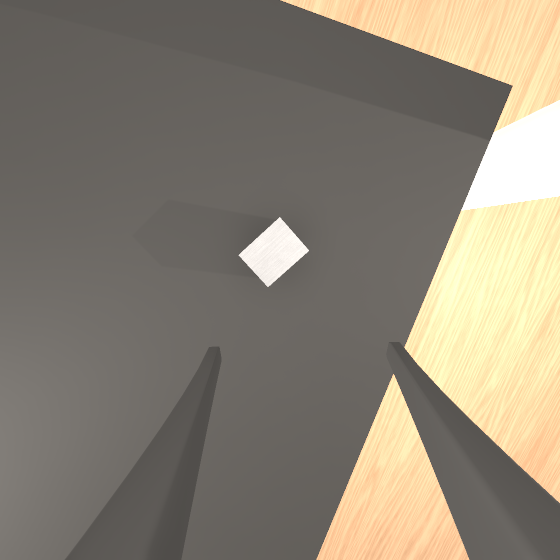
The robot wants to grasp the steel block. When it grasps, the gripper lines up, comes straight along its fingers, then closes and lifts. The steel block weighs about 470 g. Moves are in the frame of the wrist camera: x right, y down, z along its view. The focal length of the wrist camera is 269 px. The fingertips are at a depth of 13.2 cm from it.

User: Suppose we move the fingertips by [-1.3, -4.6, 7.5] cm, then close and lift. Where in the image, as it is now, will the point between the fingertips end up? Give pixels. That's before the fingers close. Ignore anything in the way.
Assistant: [278, 264]

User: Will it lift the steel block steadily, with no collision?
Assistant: No
